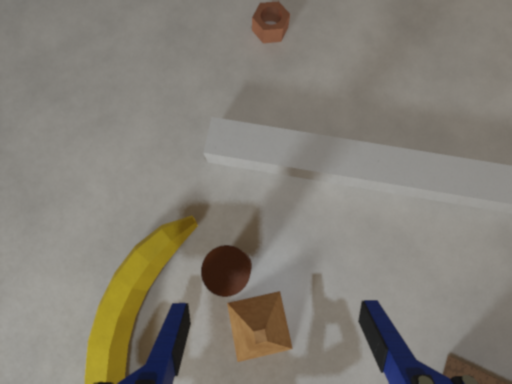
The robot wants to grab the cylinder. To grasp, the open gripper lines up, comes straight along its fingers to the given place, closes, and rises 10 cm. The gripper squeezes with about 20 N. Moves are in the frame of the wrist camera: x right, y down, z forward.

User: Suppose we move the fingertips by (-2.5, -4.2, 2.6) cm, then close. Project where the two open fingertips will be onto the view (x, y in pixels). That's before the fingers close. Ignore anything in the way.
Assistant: (157, 221) and (300, 219)

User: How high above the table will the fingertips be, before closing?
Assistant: 7.7 cm

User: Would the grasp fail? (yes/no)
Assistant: yes

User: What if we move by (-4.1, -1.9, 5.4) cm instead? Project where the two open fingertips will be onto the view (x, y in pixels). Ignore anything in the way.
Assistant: (148, 250) and (270, 249)

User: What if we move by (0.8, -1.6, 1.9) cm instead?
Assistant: (212, 269) and (361, 267)

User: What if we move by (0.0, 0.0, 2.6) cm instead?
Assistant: (200, 293) and (343, 291)

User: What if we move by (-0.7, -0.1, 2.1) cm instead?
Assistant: (186, 296) and (334, 294)

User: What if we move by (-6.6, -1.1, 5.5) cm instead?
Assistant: (111, 263) and (233, 261)

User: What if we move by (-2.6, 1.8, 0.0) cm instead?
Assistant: (135, 349) and (305, 347)

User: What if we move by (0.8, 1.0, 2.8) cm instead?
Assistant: (215, 310) and (356, 308)

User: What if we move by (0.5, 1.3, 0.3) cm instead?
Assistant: (200, 336) and (366, 333)
